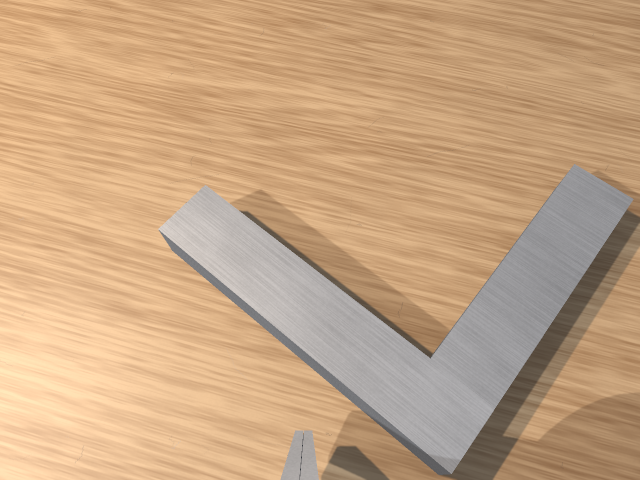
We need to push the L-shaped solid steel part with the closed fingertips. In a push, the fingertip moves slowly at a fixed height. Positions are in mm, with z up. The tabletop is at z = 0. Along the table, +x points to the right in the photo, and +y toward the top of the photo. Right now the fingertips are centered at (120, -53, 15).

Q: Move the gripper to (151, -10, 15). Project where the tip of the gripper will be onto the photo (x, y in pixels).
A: (386, 328)

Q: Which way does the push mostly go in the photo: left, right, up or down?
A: up

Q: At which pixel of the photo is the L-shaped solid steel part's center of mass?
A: (408, 303)

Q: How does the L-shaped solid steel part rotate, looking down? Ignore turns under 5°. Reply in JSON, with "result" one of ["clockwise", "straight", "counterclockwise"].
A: {"result": "straight"}

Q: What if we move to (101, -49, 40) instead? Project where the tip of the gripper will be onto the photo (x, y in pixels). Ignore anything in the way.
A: (240, 429)
